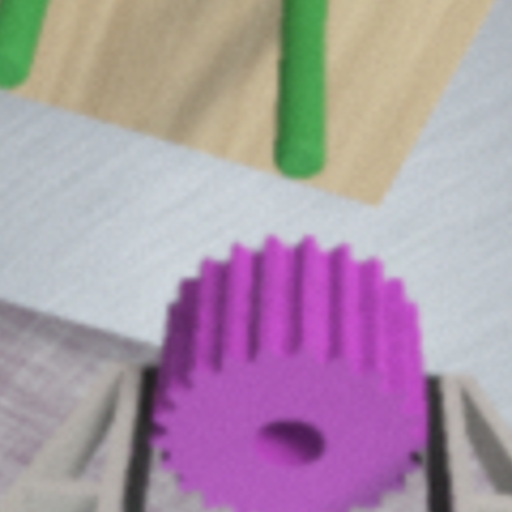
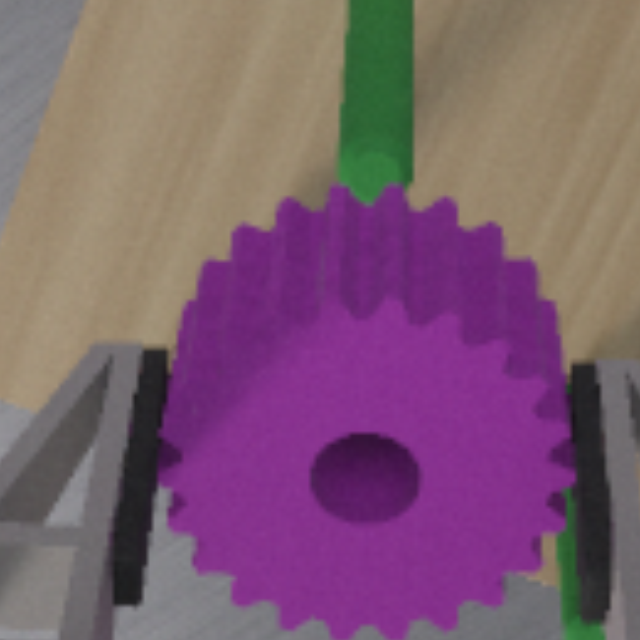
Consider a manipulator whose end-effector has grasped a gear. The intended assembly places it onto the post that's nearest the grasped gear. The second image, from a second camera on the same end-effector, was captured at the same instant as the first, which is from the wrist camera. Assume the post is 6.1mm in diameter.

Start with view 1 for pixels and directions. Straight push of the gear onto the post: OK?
Yes. It's lined up and straight, so guide it straight on.
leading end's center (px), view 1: (293, 330)
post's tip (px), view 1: (299, 165)
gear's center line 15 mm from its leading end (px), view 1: (289, 442)
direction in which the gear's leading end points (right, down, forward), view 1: [0.04, -0.69, 0.72]
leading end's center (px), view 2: (369, 353)
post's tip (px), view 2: (375, 176)
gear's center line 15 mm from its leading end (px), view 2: (365, 477)
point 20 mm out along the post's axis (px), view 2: (370, 303)
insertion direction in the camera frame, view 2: [0.04, -0.48, 0.88]
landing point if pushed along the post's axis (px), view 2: (376, 176)
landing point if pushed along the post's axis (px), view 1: (298, 165)
